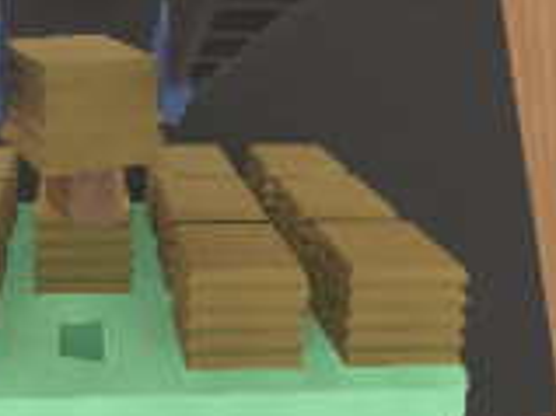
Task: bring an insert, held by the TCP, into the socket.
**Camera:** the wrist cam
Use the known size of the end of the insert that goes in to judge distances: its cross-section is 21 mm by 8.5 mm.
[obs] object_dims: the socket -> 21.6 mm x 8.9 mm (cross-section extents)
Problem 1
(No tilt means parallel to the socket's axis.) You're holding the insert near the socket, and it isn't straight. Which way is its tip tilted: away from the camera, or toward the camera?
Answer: away

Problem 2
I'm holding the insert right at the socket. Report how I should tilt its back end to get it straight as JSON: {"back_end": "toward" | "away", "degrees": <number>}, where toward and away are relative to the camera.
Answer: {"back_end": "away", "degrees": 4}

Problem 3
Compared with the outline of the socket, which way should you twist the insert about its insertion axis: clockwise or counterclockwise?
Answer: Twist it clockwise.

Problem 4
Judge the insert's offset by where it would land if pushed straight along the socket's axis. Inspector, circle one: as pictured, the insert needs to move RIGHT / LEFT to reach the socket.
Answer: Right

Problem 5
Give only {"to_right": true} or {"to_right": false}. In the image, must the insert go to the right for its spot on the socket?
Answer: {"to_right": true}
